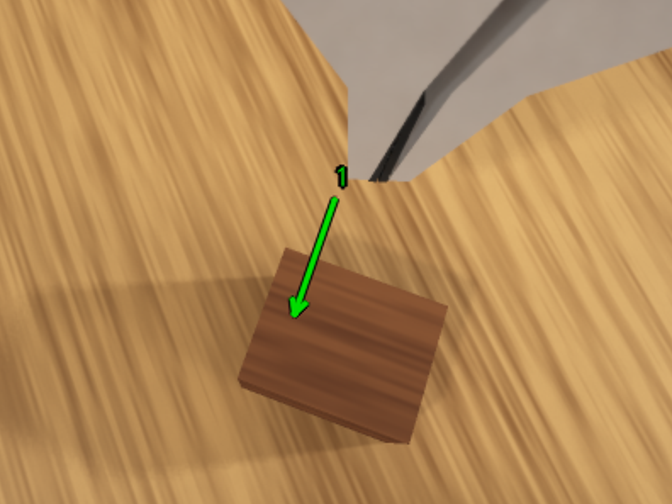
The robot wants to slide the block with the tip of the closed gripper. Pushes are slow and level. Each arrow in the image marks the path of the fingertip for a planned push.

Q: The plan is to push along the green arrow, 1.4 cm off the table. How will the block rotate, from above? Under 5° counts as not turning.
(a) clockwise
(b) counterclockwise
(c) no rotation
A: b
